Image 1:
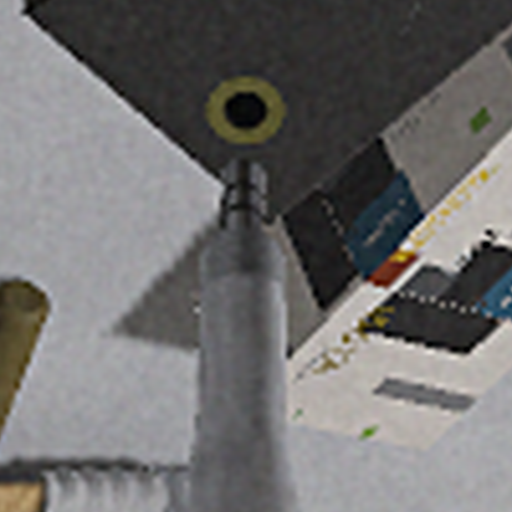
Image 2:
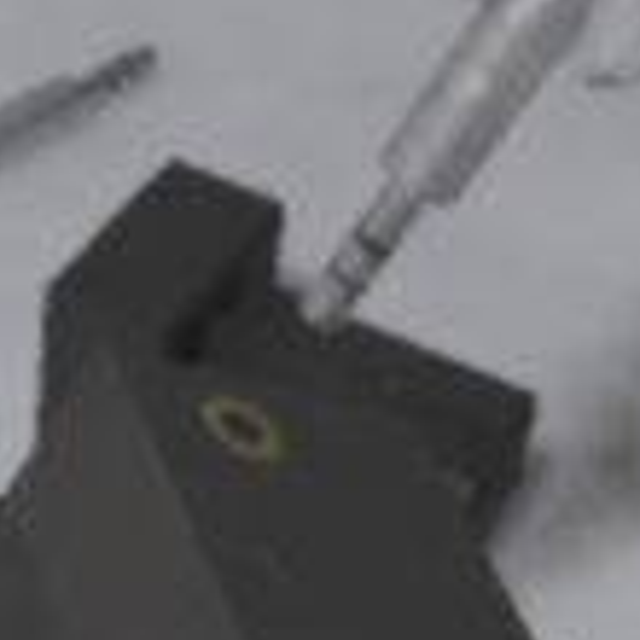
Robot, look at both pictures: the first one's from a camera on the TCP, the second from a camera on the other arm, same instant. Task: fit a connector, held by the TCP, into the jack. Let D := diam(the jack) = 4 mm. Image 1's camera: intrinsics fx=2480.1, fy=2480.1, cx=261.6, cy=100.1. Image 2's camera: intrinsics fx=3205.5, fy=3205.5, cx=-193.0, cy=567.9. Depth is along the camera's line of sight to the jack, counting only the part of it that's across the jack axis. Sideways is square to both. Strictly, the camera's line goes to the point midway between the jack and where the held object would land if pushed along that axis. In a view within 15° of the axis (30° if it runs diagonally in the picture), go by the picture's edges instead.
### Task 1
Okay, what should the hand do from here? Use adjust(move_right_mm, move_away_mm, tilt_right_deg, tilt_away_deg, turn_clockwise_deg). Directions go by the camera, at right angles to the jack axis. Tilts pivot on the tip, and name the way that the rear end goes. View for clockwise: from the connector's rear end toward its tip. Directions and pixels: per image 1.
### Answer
adjust(0.2, 0.0, 0, 0, 0)
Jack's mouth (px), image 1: (245, 110)
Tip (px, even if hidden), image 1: (242, 174)
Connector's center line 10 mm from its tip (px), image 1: (242, 235)
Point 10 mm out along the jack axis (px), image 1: (244, 167)
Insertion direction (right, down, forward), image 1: [0.00, -0.48, 0.87]
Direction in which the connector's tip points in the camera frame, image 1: [-0.01, -0.48, 0.88]
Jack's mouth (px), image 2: (242, 428)
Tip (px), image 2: (317, 319)
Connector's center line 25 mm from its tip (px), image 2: (502, 57)
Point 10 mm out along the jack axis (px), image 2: (309, 331)
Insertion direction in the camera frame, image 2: [-0.43, 0.70, 0.57]
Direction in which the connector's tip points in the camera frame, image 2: [-0.43, 0.70, 0.57]
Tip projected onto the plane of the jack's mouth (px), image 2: (243, 427)
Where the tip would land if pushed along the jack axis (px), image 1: (243, 110)
